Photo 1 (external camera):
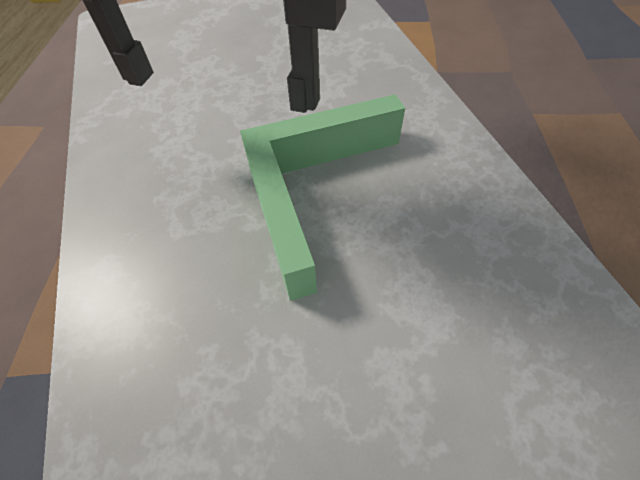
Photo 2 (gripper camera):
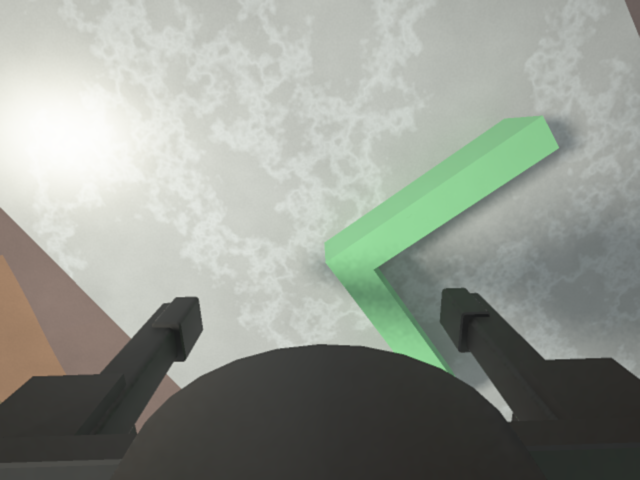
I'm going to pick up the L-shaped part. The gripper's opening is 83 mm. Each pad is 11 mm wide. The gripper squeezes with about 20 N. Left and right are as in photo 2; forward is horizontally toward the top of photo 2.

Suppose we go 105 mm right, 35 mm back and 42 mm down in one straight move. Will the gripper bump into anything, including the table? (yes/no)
yes
